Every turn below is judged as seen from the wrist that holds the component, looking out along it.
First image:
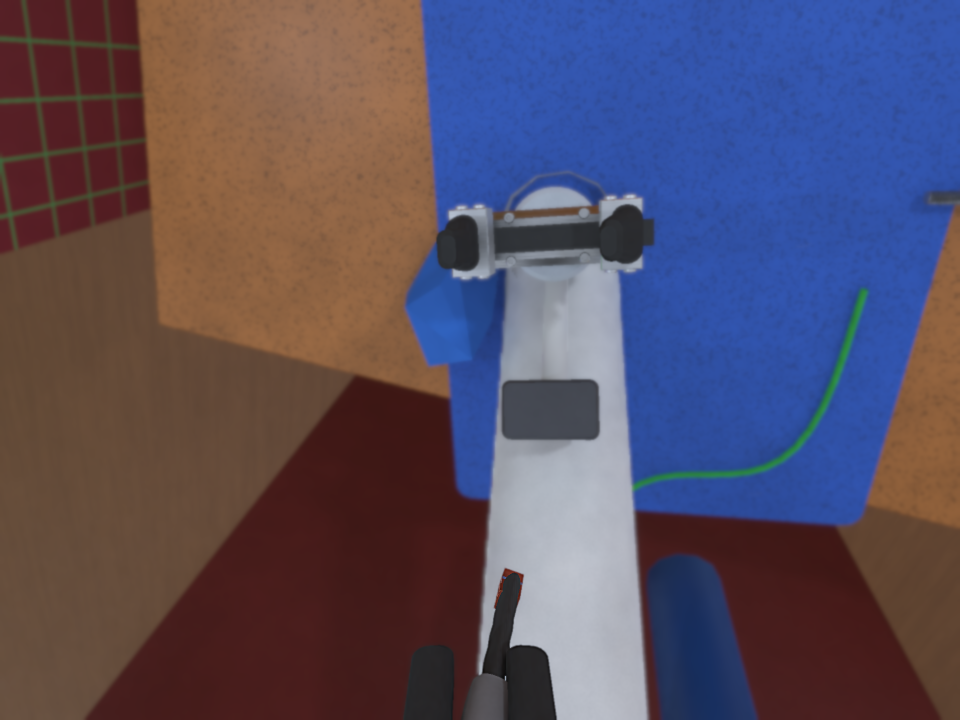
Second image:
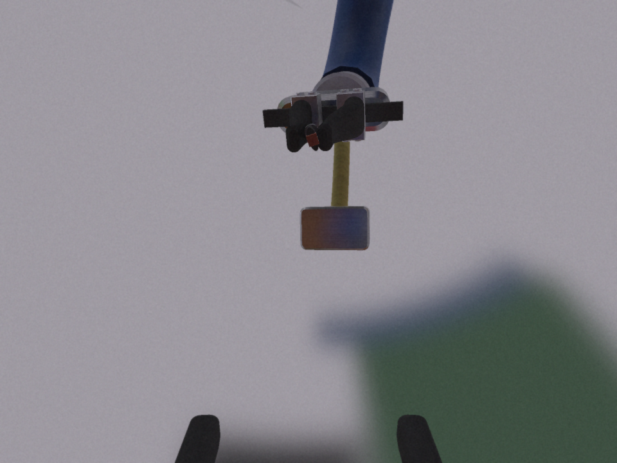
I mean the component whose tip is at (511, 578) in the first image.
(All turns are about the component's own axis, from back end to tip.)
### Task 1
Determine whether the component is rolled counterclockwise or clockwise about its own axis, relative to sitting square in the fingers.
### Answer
clockwise
